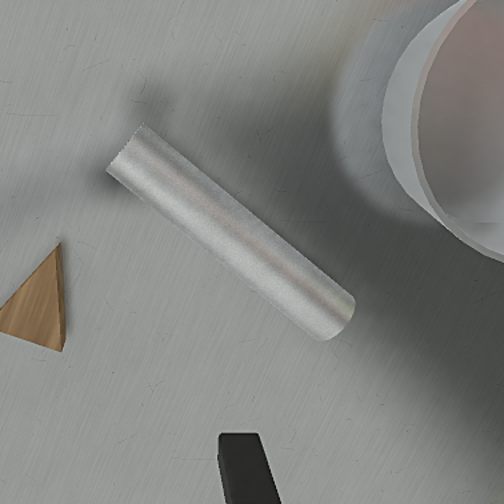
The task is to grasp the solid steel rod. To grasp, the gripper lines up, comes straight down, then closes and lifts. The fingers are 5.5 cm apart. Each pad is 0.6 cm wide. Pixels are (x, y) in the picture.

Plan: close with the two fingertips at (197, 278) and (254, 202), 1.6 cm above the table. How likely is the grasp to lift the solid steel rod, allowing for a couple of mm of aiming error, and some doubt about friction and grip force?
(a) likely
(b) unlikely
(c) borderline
c
